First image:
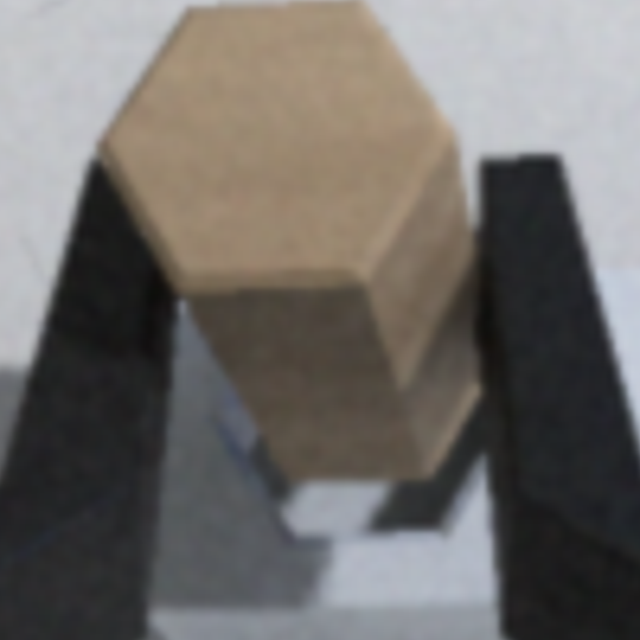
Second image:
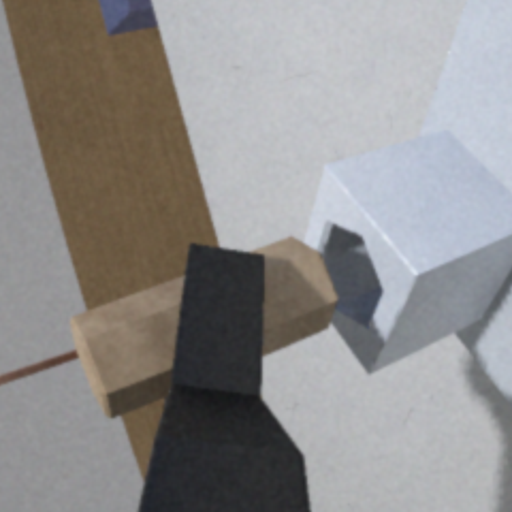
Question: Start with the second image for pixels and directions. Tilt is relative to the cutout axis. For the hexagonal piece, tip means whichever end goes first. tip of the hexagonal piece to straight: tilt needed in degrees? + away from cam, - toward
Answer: +4°
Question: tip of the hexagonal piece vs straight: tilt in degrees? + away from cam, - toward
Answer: -4°
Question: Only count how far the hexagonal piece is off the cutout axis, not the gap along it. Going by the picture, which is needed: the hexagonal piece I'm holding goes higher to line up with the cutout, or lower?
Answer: lower
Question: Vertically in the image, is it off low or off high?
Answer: High
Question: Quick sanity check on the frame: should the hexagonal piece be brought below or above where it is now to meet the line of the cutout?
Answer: Below
